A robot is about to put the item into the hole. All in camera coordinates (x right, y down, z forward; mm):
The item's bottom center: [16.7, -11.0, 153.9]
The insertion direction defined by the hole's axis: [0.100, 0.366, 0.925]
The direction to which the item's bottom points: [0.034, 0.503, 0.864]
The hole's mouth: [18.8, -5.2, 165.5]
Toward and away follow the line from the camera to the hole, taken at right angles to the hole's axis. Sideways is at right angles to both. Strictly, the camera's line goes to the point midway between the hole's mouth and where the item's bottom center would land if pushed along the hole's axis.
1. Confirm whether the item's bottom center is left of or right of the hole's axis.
left
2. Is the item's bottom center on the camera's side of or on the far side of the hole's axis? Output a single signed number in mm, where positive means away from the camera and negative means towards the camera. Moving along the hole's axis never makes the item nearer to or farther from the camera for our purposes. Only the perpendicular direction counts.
1.0
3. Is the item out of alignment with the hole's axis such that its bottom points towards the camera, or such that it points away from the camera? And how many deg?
9° towards
